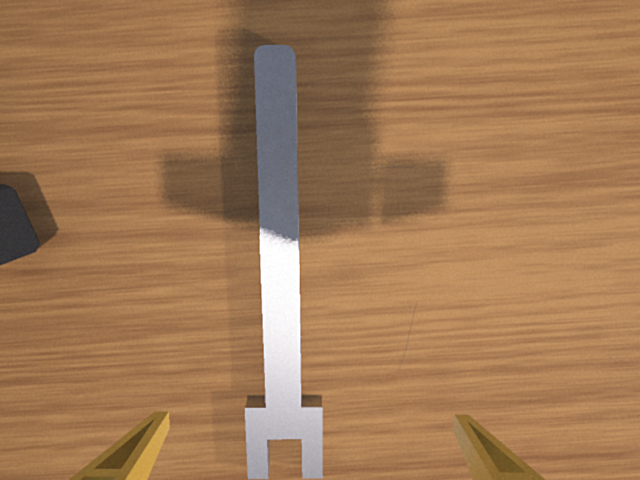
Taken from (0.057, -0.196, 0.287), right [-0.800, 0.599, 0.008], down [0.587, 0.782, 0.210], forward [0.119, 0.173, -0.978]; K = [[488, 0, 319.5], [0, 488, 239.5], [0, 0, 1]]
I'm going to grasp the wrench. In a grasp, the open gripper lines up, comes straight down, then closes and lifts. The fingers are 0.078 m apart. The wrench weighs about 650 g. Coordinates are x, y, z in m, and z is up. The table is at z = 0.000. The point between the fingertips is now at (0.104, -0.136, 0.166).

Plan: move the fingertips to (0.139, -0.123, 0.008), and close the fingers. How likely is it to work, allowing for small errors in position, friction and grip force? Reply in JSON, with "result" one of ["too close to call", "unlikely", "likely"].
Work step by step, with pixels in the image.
Open fingertips: (215, 317) and (344, 319)
Their height above the table: 0.008 m
Way in: clear.
The fingers overlap it by 0.005 m from their tips.
Width at the pads: 0.021 m
Once gripped, the pads press on it head-on.
Weight: about 650 g
Center of mass: (281, 299), 0.012 m horizontally from the middle of where it's gripped
The pads can hold that.
Answer: {"result": "likely"}

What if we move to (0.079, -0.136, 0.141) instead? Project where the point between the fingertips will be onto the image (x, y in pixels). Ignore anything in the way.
(374, 334)

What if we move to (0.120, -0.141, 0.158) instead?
(257, 423)

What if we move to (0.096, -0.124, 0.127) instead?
(349, 368)

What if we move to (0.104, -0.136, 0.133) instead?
(312, 365)

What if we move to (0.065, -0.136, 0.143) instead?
(411, 311)

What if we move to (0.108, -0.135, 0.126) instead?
(305, 364)

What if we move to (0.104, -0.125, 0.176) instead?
(337, 473)
